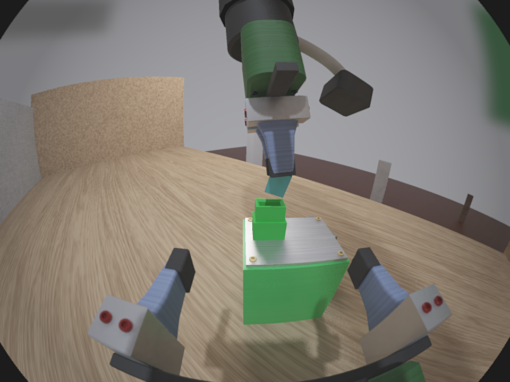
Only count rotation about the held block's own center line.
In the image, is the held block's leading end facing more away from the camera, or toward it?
away
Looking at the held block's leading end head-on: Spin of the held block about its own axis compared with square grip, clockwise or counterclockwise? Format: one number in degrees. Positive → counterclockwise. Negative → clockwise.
9
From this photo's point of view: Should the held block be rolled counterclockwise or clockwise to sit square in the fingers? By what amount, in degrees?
counterclockwise, 9°
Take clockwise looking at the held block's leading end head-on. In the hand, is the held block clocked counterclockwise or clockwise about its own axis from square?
counterclockwise
